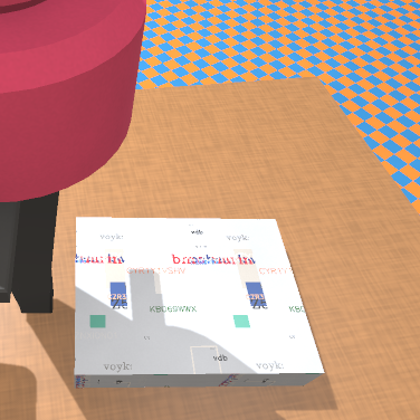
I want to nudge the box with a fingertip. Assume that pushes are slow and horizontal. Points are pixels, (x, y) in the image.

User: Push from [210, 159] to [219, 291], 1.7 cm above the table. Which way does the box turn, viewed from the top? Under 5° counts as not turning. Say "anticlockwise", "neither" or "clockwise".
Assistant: clockwise

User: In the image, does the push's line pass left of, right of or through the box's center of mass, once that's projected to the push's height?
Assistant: Right of it

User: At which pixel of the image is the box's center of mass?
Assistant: [183, 296]

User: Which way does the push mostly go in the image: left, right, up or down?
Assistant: down
